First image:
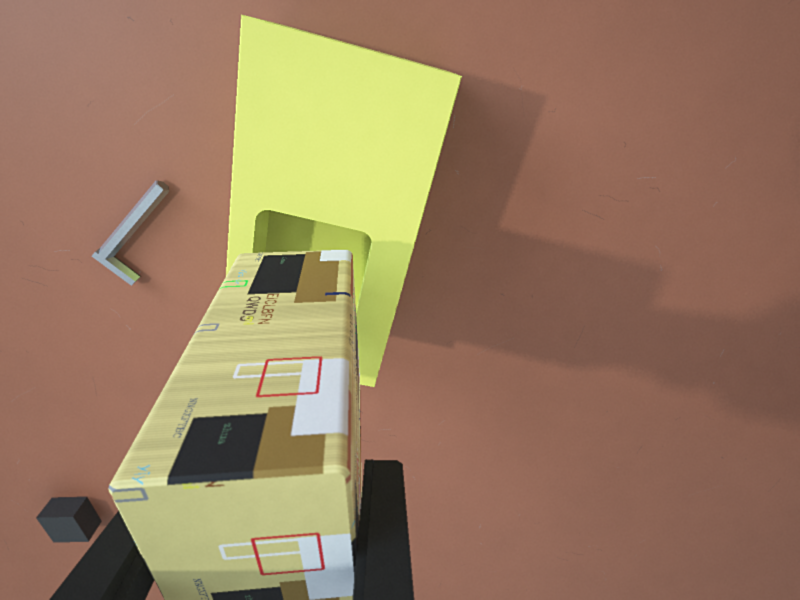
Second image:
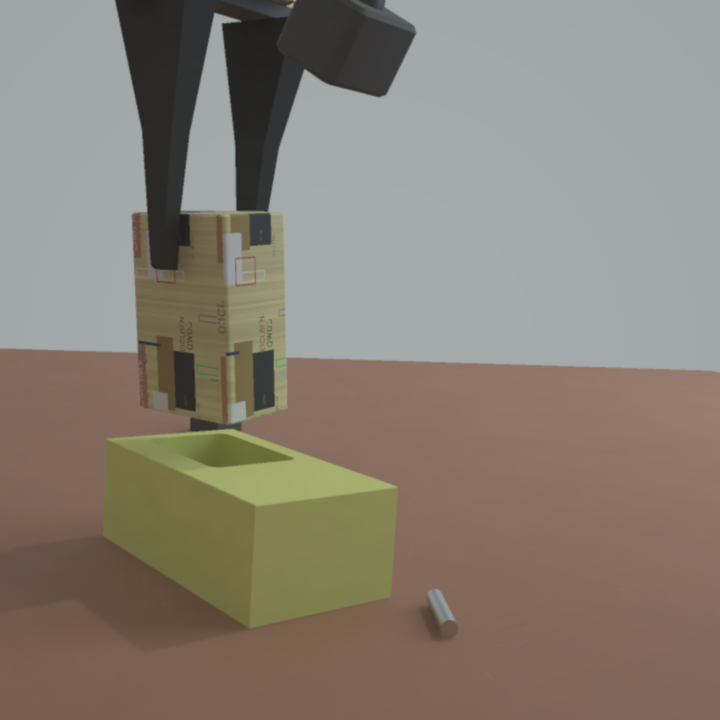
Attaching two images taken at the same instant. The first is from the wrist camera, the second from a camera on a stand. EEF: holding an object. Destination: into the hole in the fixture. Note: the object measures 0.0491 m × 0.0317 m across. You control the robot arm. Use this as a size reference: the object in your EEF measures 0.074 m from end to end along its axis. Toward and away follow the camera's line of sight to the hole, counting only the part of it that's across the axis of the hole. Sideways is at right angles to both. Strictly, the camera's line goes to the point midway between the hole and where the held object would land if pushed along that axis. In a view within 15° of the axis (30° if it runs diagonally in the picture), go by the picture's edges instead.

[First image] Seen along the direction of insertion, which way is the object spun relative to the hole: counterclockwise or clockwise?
It's spun counterclockwise.

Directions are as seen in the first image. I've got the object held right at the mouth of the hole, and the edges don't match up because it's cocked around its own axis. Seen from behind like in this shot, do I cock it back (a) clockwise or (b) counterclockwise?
a

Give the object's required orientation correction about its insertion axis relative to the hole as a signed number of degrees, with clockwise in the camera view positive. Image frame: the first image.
13.8°

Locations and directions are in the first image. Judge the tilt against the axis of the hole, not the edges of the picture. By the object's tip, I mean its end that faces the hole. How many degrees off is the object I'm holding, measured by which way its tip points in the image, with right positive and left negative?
-5.1°

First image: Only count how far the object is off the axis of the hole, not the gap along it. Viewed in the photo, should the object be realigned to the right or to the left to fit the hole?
Left
